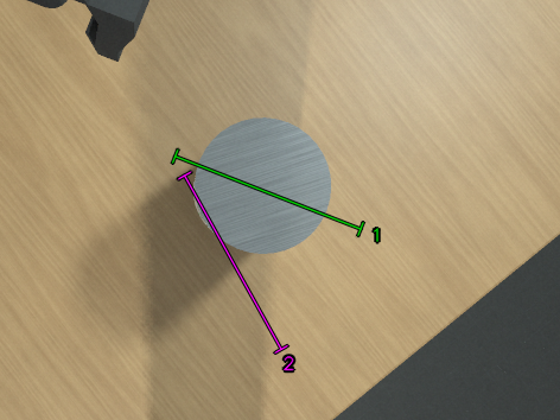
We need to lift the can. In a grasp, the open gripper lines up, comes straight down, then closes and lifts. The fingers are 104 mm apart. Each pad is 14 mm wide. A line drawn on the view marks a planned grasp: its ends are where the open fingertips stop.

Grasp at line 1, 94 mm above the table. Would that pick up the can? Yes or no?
Yes
